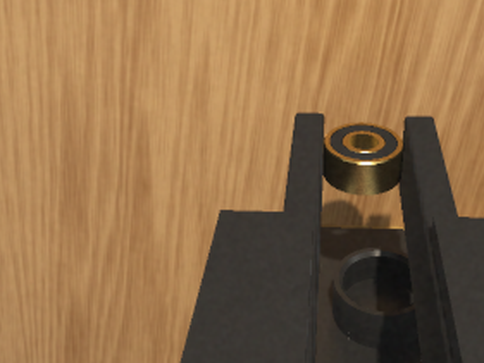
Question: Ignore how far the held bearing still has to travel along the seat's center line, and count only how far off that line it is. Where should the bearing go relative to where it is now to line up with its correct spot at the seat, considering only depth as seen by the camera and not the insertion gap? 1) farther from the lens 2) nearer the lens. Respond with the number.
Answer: 2
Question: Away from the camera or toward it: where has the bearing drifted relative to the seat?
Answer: Away from it
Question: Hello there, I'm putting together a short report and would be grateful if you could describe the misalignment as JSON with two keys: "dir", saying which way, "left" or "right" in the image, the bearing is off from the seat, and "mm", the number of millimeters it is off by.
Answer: {"dir": "left", "mm": 7}
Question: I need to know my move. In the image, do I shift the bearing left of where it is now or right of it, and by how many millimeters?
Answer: Right of it, 7 mm
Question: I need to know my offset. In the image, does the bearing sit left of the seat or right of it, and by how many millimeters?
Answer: Left of it, 7 mm
